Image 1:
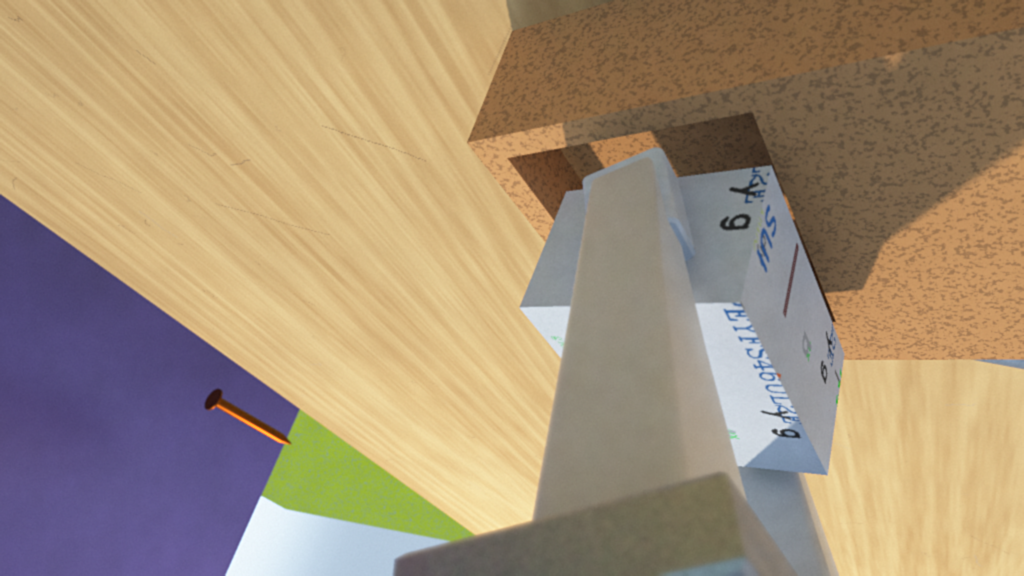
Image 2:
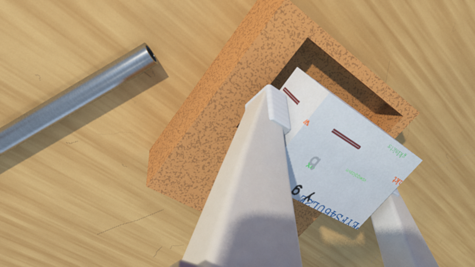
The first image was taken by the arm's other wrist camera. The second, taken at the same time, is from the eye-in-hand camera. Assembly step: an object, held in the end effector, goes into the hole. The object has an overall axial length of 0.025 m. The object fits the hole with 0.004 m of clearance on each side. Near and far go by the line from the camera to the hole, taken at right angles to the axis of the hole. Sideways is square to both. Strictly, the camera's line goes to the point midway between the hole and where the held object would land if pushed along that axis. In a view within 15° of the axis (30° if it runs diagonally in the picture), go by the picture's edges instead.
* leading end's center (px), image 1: [710, 276]
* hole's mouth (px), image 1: [680, 244]
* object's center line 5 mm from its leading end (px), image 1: [705, 298]
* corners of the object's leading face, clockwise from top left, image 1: [566, 191], [771, 165], [844, 353], [670, 350]
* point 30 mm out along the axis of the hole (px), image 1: [651, 387]
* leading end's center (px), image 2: [314, 135]
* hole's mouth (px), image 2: [323, 121]
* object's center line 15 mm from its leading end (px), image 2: [331, 155]
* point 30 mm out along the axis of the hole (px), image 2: [356, 160]
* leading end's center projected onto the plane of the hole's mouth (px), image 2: [309, 129]
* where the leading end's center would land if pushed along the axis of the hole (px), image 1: [715, 250]
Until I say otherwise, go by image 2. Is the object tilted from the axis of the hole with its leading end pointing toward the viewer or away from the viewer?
toward
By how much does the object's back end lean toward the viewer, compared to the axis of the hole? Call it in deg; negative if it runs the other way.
-2.8
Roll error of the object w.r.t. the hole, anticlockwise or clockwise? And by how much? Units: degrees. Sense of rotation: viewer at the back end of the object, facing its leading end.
0.9 degrees anticlockwise
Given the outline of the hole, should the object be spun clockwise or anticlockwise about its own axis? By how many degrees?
0.9 degrees clockwise
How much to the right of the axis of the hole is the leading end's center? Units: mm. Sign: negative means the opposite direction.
-6.4
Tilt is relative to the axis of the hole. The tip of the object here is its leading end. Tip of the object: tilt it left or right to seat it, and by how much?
Right by 3.2°
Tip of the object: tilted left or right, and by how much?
Left by 3.2°
